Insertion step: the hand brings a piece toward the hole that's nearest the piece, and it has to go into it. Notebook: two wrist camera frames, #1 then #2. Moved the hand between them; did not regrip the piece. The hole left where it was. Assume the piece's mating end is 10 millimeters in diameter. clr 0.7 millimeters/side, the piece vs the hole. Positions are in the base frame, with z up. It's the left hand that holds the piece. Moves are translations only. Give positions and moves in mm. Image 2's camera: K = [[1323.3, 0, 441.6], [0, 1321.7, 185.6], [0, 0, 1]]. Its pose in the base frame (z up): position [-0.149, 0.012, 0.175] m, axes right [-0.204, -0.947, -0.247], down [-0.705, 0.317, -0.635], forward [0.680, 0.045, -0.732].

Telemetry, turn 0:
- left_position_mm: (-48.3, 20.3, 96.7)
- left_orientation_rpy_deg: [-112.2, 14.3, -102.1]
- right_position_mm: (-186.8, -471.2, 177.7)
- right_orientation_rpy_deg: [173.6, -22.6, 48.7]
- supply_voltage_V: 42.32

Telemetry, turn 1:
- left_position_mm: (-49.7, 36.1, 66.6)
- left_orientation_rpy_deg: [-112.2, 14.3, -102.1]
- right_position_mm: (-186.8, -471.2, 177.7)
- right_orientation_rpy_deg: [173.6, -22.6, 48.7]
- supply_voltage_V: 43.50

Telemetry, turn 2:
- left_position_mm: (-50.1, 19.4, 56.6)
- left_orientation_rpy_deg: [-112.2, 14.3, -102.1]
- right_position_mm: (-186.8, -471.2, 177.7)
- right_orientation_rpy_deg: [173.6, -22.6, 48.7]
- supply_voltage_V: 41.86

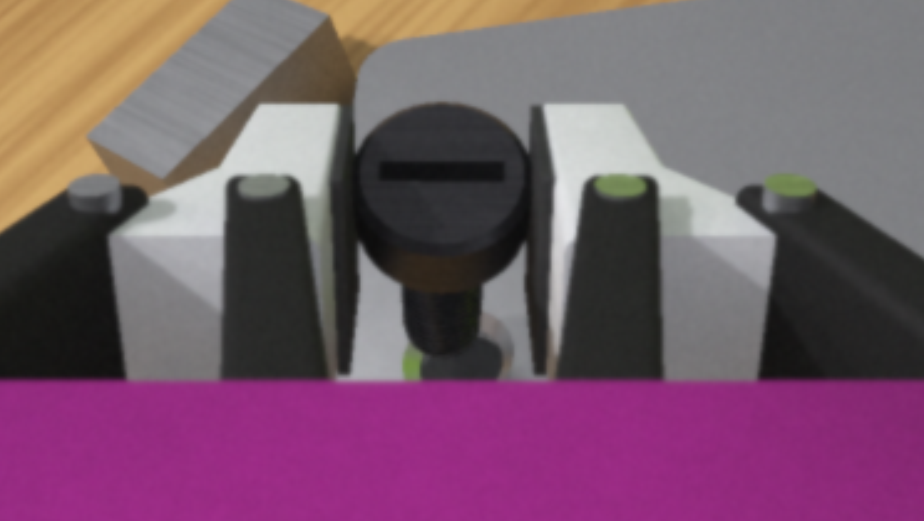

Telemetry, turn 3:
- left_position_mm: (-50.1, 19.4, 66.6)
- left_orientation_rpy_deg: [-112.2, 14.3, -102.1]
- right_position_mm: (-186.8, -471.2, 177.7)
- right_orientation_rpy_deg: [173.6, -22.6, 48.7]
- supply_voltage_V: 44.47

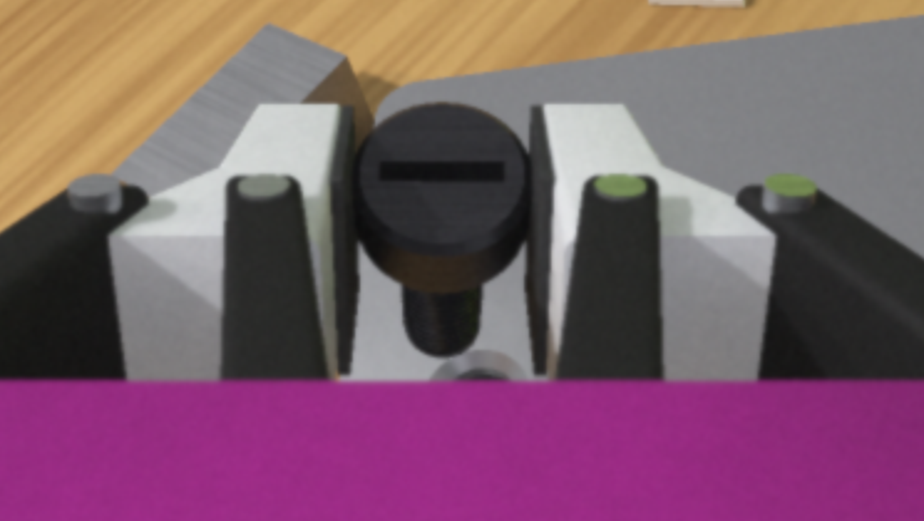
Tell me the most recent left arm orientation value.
[-112.2, 14.3, -102.1]
